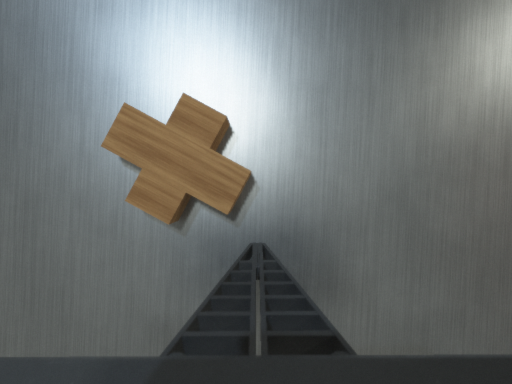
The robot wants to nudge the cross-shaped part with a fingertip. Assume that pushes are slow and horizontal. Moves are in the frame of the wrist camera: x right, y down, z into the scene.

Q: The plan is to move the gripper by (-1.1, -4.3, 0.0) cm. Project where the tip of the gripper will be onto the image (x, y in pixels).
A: (237, 173)

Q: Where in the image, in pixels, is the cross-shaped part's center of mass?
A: (180, 160)

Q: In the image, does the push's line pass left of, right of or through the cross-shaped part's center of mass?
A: Right of it

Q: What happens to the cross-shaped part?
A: It slides, and turns counterclockwise by about 15° (seen from above).
